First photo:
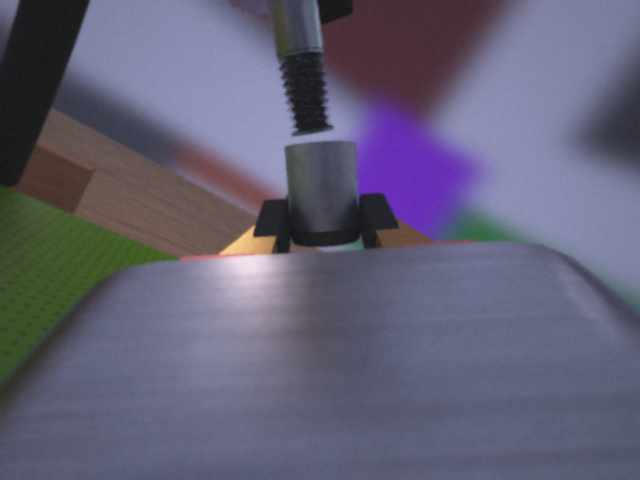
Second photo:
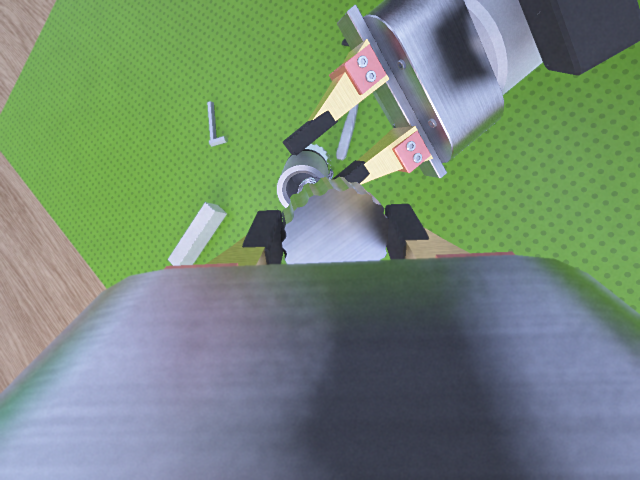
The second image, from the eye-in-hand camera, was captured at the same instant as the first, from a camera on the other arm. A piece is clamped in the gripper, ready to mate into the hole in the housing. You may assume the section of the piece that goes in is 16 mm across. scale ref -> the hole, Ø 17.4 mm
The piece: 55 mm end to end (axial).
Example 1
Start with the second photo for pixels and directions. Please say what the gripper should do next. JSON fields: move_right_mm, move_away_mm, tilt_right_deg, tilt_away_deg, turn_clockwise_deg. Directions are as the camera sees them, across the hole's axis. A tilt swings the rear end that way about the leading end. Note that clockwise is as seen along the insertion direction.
{"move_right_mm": -5.1, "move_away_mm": 1.6, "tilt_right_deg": -11, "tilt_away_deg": 3, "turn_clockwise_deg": 0}
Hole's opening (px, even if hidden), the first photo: [320, 145]
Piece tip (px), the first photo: [312, 133]
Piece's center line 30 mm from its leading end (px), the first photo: [297, 34]
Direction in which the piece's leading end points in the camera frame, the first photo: [0.15, 0.93, 0.35]
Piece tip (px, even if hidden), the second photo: [313, 191]
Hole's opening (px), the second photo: [302, 190]
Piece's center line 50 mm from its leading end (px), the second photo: [335, 235]
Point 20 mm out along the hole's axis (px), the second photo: [300, 205]
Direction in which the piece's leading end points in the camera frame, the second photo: [-0.18, -0.44, 0.88]
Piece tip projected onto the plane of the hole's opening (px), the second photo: [313, 189]
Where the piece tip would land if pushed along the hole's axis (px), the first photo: [313, 144]
